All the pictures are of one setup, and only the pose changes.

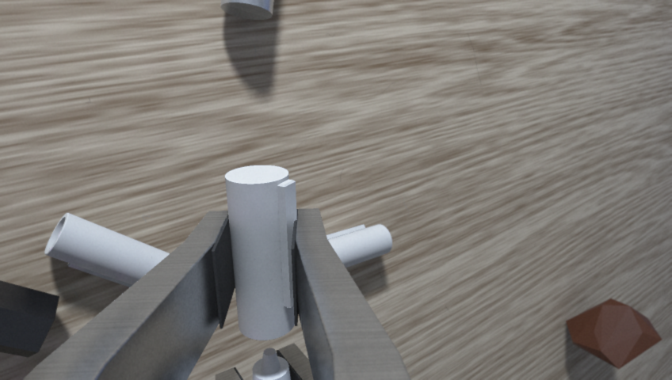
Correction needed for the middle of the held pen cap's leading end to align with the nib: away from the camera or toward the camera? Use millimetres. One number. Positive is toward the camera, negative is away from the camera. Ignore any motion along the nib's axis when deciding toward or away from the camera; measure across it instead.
-0.3

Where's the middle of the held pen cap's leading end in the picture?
[267, 323]

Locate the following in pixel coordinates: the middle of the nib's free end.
[269, 351]

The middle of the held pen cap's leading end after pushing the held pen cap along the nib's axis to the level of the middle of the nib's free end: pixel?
[269, 352]

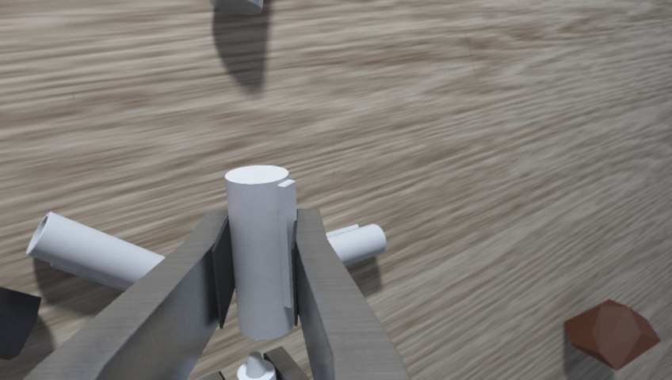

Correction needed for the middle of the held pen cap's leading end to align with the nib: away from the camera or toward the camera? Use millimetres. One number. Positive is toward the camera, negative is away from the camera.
+3.5

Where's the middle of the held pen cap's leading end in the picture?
[267, 323]

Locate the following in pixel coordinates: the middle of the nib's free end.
[254, 355]

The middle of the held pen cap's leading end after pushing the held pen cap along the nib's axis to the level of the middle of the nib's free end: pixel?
[268, 346]

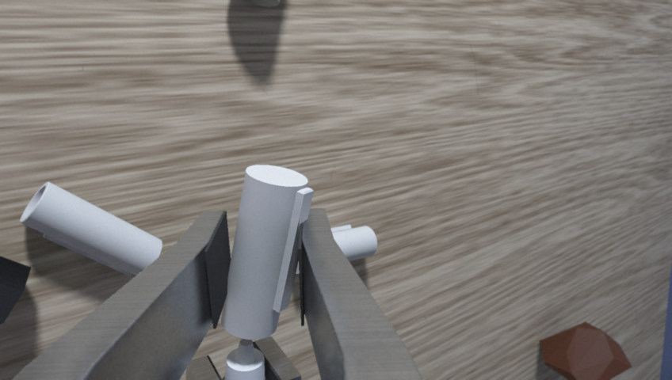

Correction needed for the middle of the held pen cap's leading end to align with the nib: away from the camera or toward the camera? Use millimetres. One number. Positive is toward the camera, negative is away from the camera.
+2.1

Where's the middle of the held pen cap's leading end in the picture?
[249, 322]

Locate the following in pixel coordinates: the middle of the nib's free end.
[245, 342]

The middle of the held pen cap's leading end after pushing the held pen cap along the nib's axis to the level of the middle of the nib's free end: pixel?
[248, 337]

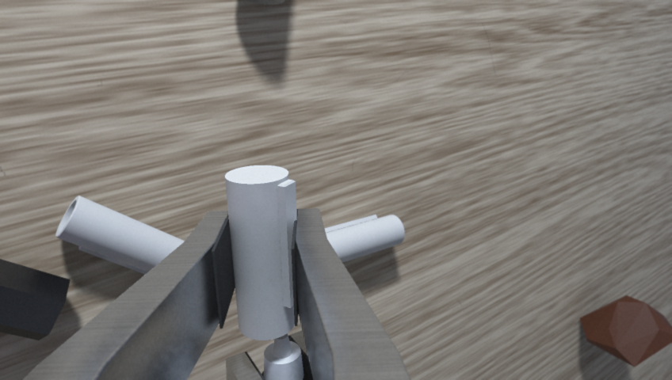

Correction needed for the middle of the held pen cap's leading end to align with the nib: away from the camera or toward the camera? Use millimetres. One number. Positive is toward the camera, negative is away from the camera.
+1.2

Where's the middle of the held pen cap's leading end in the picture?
[267, 323]

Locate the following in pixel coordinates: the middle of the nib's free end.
[281, 335]

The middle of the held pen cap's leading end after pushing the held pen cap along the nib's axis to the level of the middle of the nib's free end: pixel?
[268, 334]

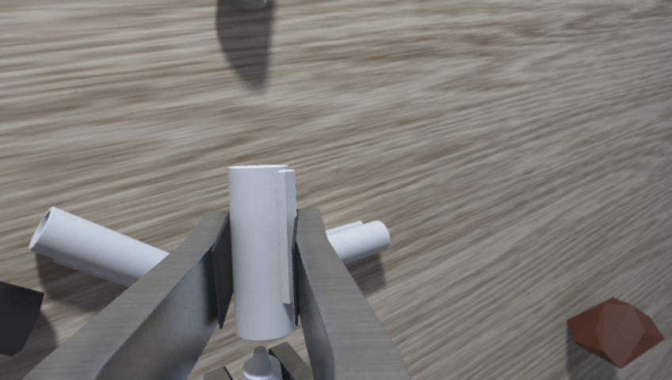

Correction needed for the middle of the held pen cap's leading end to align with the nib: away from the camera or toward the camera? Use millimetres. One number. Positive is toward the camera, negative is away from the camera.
-1.3

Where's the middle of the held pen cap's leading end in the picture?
[265, 329]

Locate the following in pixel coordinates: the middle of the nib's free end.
[260, 350]

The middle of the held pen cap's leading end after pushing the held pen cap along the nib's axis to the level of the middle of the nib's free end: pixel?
[266, 351]

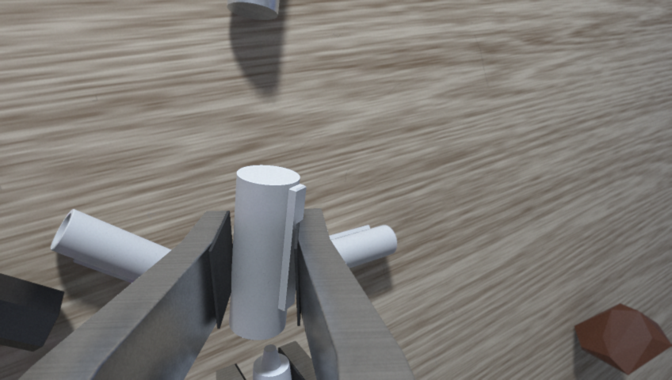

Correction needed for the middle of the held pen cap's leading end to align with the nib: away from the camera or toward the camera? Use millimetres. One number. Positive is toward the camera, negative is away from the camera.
-0.2

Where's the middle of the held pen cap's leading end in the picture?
[257, 323]

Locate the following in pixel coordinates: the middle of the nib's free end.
[270, 348]

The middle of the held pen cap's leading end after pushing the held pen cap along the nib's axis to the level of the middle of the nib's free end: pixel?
[259, 349]

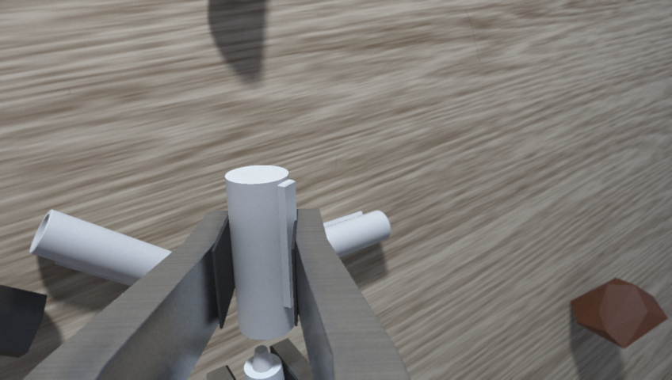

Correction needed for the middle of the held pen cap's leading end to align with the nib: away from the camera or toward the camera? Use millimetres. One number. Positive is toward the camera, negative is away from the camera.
+3.5

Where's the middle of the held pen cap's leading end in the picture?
[267, 323]

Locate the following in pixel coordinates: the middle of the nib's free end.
[260, 349]

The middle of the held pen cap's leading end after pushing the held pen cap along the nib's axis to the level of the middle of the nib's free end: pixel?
[269, 341]

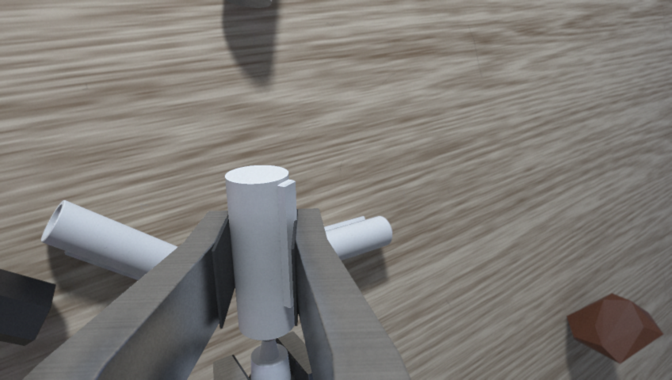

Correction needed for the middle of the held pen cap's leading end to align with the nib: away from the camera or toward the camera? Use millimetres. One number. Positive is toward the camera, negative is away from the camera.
0.0

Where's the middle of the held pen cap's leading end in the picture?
[267, 323]

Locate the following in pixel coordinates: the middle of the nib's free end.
[268, 338]

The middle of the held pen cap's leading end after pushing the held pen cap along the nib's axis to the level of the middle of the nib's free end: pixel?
[268, 338]
